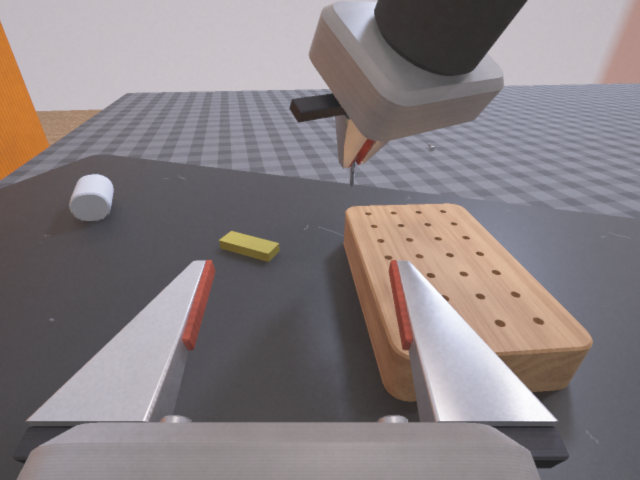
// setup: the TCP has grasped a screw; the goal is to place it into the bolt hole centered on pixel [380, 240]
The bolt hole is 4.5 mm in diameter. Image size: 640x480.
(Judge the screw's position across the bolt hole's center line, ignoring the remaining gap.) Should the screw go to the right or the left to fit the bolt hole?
It should go to the right.
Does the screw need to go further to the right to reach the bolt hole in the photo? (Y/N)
Y
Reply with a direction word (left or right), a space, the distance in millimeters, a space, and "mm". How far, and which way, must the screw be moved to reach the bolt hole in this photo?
right 20.4 mm
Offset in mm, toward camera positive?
-20.7 mm
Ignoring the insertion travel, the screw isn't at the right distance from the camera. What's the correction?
Bring it closer to the camera.
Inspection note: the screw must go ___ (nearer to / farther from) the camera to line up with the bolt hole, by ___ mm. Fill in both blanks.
Nearer to, 20.7 mm
